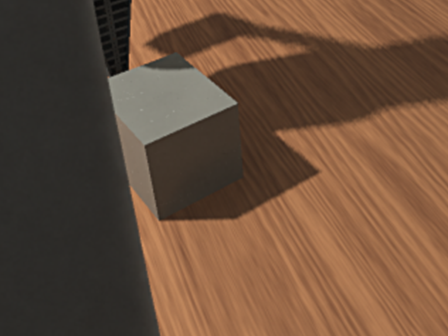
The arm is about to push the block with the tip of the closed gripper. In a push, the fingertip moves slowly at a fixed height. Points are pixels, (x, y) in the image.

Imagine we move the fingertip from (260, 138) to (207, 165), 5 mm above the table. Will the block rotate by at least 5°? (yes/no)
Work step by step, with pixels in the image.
In the image, it goes mostly left.
The center of mass is at (168, 132). Projected to the push's height, it's at (172, 161).
The push's line passes below the center of mass.
Pushing left, below the center of mass, turns it clockwise.
Answer: yes
